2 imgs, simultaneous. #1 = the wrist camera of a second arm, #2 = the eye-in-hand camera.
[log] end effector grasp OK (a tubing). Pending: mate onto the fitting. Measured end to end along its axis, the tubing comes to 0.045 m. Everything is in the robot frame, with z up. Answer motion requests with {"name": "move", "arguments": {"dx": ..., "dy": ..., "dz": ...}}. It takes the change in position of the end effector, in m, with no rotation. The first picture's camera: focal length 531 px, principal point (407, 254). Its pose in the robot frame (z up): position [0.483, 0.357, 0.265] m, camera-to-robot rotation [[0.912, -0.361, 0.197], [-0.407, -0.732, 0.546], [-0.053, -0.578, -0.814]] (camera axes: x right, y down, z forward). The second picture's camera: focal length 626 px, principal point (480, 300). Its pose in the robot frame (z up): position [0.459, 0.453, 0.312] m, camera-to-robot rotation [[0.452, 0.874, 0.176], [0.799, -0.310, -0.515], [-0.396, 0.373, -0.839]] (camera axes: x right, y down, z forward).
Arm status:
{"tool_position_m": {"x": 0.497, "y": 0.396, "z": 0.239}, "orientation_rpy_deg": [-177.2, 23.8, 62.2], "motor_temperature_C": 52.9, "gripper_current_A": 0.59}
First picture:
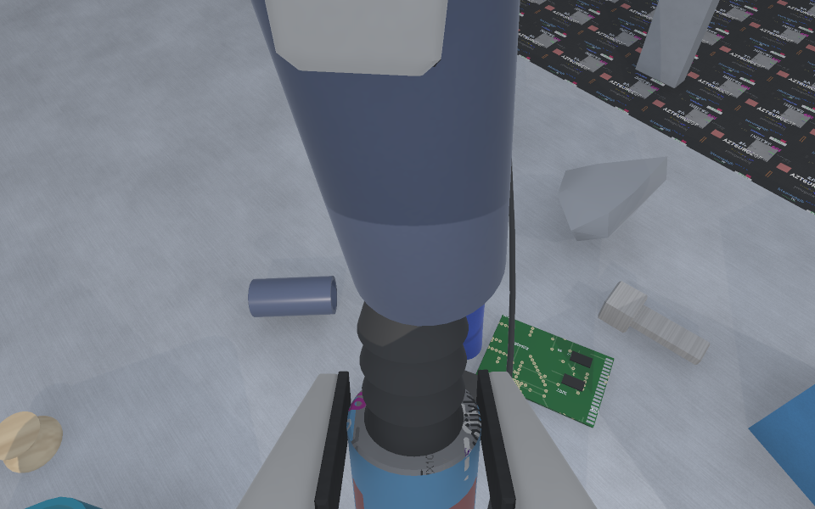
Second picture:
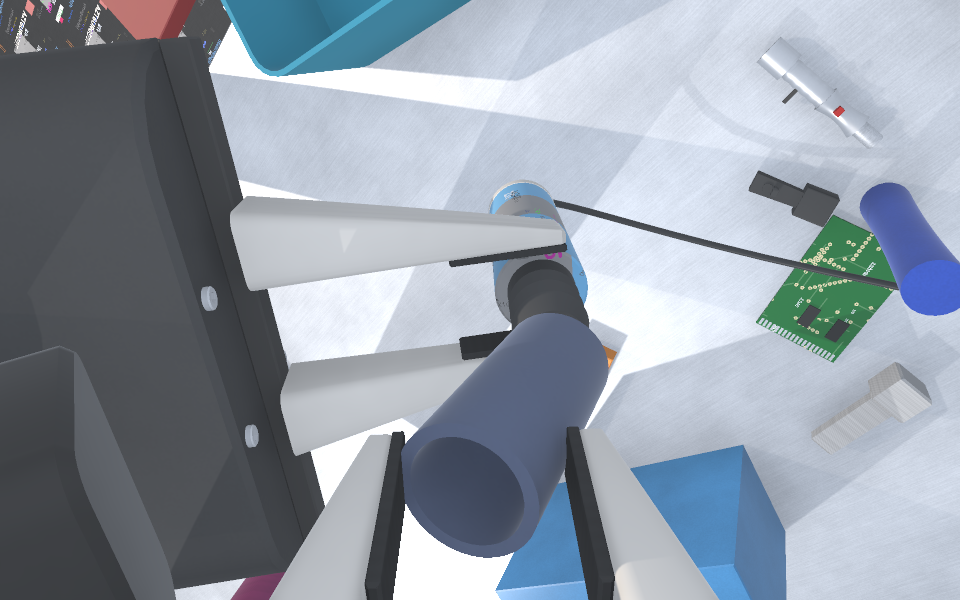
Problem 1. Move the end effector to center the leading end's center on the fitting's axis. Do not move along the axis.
{"name": "move", "arguments": {"dx": -0.002, "dy": 0.001, "dz": 0.000}}

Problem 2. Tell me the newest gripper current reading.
0.59 A
